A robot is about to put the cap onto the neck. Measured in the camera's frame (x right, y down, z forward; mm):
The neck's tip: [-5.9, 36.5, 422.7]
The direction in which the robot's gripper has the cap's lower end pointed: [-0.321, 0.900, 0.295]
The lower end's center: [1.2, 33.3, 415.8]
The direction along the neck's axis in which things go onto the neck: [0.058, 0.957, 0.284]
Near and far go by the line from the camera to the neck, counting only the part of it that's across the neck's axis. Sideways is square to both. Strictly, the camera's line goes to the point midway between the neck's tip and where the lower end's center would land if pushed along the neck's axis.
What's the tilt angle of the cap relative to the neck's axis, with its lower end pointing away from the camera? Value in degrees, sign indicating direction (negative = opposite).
+2
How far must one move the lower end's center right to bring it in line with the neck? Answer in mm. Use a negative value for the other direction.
-7.2
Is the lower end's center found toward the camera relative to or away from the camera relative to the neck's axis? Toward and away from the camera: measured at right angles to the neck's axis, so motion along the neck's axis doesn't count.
toward
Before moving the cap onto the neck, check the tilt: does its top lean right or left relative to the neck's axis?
right
